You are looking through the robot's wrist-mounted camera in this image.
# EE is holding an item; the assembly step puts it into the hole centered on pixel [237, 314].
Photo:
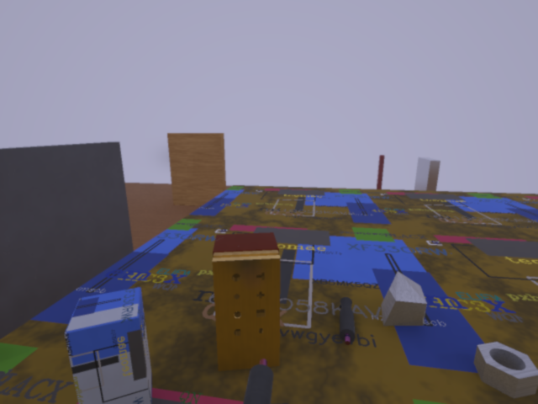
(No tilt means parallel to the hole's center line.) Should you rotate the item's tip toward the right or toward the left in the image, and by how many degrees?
Toward the left, 12°

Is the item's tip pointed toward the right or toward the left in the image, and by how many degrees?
Toward the right, 12°

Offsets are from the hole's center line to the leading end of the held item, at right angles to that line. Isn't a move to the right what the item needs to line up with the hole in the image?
No

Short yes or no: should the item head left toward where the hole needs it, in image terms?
Yes
